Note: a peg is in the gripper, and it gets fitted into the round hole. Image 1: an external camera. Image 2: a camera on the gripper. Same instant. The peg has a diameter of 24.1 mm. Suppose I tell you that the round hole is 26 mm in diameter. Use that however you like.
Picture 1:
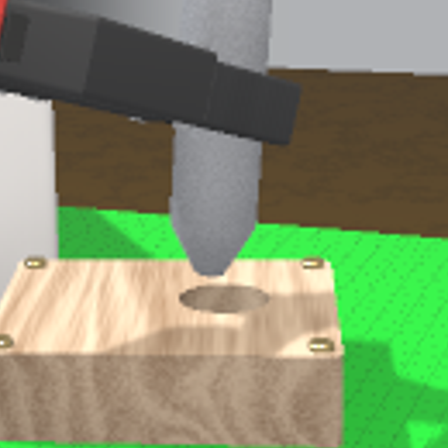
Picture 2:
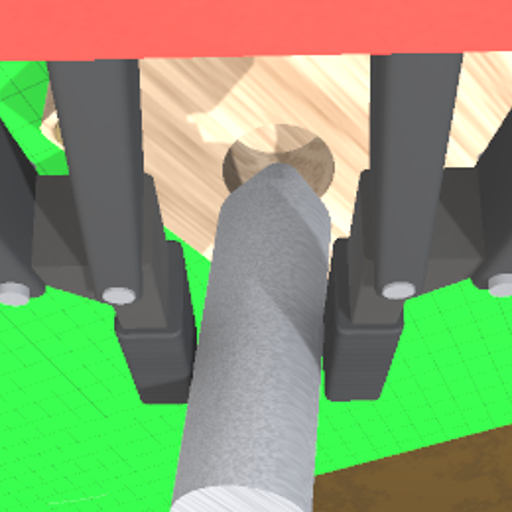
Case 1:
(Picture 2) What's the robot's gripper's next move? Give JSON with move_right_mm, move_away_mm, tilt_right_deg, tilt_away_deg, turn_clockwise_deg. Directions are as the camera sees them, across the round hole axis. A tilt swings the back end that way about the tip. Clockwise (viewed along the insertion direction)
{"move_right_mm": -0.3, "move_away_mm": 5.6, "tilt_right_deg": 6, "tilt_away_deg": 0, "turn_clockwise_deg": 0}
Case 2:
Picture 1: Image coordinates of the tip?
(209, 271)
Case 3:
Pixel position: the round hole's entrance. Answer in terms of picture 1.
(224, 298)
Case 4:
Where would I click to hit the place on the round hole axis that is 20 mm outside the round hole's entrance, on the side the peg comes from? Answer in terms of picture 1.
(222, 231)
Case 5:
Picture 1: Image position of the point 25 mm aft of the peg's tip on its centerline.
(215, 188)
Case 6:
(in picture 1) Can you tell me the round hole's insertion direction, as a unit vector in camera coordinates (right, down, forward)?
[0.05, 0.98, 0.21]
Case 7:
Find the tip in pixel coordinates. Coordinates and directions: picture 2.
(280, 178)
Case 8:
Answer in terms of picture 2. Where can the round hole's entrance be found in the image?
(278, 171)
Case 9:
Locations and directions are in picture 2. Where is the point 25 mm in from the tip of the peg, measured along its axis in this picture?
(270, 259)
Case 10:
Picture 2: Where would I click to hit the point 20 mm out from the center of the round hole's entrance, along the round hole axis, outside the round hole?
(280, 230)
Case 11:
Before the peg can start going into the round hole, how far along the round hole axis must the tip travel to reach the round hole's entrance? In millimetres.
9.5 mm
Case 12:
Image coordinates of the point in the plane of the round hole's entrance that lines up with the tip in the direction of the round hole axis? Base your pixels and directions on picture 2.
(279, 151)
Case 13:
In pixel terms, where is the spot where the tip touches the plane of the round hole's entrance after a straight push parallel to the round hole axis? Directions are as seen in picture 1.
(210, 302)
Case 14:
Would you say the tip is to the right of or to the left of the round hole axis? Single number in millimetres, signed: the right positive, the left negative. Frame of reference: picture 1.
-4.0
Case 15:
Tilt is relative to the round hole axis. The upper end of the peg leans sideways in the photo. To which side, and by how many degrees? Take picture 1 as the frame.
Right, 5°
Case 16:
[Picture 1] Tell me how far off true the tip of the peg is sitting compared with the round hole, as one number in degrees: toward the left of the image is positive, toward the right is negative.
5°
